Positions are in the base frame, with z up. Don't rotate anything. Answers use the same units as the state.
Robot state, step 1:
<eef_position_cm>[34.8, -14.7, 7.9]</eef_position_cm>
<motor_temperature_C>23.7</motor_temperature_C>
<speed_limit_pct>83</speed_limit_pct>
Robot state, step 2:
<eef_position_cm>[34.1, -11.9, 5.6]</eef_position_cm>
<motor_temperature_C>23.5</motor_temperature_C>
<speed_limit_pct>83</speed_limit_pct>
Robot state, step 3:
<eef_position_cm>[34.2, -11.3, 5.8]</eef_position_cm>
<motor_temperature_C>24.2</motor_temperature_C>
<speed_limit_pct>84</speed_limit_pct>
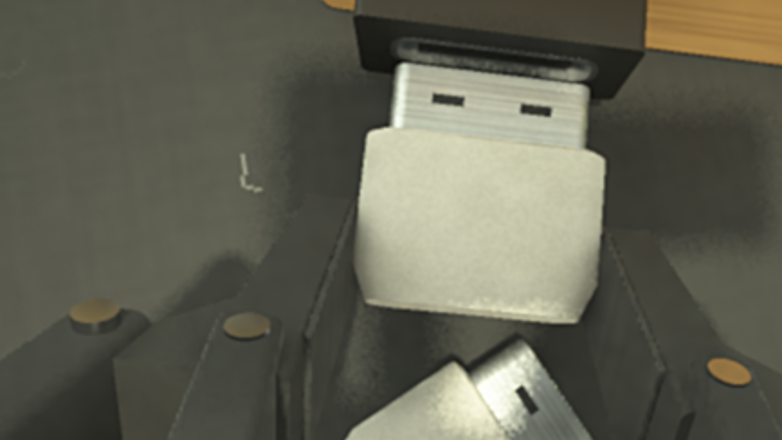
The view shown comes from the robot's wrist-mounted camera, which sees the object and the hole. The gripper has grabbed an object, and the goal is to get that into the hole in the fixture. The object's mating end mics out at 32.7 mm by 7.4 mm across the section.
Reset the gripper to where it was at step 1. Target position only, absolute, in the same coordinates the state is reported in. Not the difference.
[34.8, -14.7, 7.9]

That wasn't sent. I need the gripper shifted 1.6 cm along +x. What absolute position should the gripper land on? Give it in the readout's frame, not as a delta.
[35.8, -11.3, 5.8]

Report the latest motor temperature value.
24.2 C
